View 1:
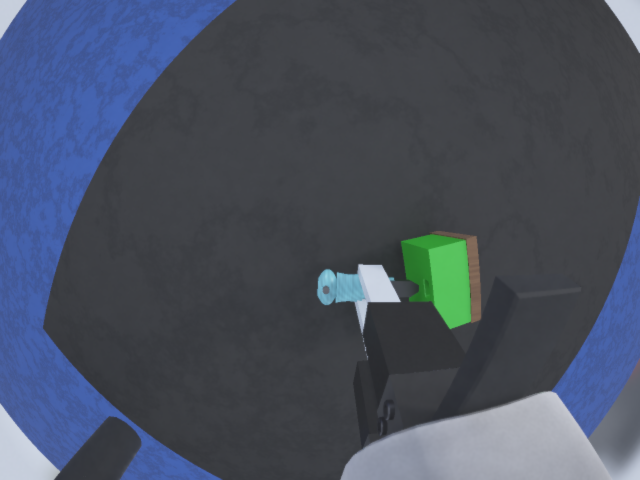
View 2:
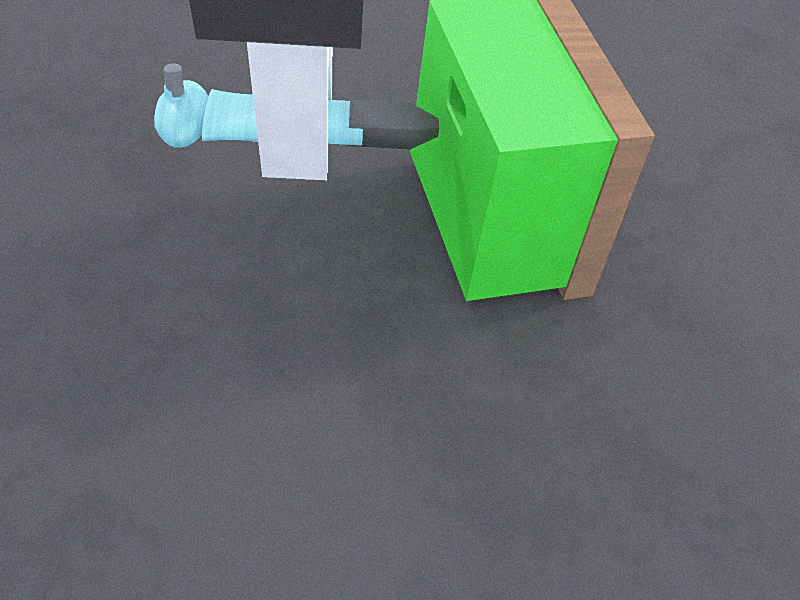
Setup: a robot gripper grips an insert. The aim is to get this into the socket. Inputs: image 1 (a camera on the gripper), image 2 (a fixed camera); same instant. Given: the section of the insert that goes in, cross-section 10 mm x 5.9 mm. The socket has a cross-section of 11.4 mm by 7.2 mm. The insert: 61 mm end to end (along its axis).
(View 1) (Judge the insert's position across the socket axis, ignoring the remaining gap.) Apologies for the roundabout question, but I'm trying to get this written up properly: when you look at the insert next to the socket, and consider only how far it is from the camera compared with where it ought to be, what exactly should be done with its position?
Move it closer to the camera

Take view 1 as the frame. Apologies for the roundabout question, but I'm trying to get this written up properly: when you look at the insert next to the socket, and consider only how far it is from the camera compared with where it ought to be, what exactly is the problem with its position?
It's too far from the camera
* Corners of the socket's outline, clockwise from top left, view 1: (423, 278), (428, 281), (430, 300), (425, 296)
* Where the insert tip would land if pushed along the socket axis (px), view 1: (423, 287)
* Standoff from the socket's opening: 3.3 mm
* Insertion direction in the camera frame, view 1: [0.98, -0.21, 0.01]
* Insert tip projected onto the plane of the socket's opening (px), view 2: (452, 126)

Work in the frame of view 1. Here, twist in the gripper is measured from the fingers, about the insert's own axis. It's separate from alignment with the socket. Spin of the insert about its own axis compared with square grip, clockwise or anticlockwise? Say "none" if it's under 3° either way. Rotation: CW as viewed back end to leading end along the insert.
Anticlockwise
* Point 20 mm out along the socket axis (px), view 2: (365, 114)
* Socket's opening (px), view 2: (456, 105)
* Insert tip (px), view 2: (438, 127)

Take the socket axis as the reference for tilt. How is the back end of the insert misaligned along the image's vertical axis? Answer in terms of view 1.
Tilted up

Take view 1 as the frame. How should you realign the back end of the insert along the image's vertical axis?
Tilt it down
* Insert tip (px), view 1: (418, 288)
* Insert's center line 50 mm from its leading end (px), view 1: (336, 287)
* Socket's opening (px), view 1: (426, 289)
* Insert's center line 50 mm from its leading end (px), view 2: (208, 114)

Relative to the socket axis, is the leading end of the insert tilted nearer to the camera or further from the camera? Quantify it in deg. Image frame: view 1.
Further, 4°

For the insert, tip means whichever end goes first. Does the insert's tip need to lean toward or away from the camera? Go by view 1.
It needs to lean toward the camera.

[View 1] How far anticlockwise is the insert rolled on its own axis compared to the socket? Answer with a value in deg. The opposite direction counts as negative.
5

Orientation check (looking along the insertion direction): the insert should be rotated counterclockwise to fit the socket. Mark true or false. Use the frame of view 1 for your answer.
False
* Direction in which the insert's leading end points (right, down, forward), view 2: [1.00, 0.04, 0.06]

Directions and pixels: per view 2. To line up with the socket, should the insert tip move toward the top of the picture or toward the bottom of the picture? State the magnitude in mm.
Up, 4.2 mm
